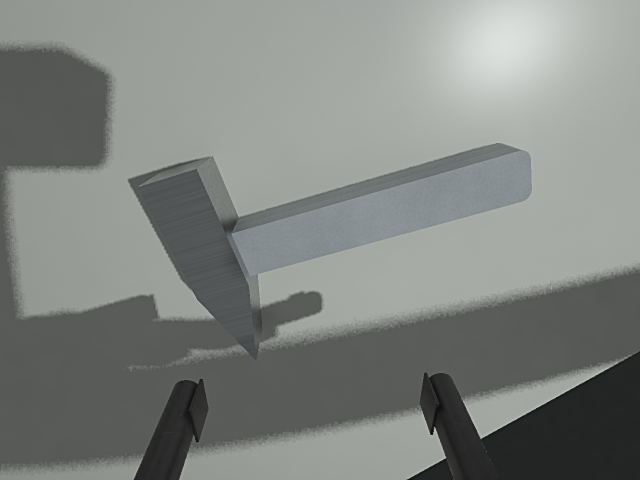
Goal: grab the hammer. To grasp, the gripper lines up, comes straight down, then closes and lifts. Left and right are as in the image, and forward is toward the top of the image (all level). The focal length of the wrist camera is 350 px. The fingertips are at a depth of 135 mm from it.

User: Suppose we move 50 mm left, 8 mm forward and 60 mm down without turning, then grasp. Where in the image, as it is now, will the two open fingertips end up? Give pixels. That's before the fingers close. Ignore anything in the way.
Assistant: (138, 291) and (297, 288)

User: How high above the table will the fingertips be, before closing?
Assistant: 22 mm

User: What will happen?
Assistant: It's held firmly, and lifts cleanly.
